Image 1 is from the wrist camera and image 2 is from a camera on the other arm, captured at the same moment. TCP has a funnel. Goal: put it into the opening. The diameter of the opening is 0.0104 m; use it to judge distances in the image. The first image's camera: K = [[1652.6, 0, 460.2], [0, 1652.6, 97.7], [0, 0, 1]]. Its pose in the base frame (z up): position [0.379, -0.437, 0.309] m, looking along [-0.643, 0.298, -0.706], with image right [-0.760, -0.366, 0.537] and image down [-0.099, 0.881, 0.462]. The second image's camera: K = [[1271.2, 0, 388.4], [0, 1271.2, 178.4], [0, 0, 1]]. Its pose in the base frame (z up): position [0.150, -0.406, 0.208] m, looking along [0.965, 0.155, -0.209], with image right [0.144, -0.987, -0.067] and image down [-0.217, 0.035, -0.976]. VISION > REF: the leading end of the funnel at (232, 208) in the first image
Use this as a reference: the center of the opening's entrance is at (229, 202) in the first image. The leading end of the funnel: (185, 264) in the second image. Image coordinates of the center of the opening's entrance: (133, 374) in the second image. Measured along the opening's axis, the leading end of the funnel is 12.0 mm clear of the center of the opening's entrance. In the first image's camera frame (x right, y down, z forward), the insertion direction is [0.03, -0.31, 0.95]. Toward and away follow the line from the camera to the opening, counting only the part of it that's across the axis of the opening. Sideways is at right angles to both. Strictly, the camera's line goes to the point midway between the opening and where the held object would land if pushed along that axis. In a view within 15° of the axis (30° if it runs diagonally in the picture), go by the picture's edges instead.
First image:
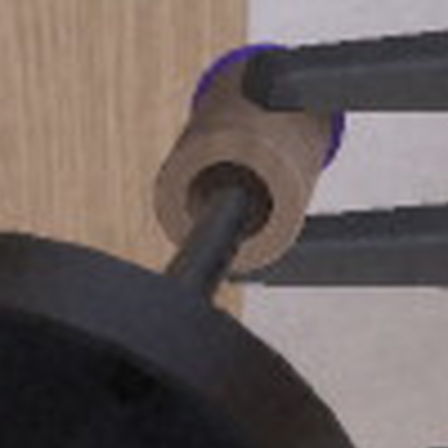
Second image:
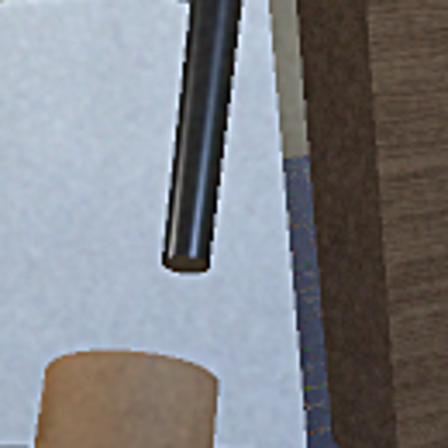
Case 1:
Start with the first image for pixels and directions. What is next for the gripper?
Tilt the funnel's back end 2 degrees right, pivoting on its tip. Move the funnel 5 mm away from the camera. Then push it straight in.
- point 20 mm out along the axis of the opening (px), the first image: (197, 270)
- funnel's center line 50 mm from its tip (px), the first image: (107, 426)
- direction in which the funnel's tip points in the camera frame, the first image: [0.07, -0.30, 0.95]
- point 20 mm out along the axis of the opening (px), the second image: (154, 203)
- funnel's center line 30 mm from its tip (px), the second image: (212, 35)
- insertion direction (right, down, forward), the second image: [-0.03, 0.91, -0.42]
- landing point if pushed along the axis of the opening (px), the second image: (174, 371)
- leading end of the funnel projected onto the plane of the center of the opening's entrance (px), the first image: (249, 170)
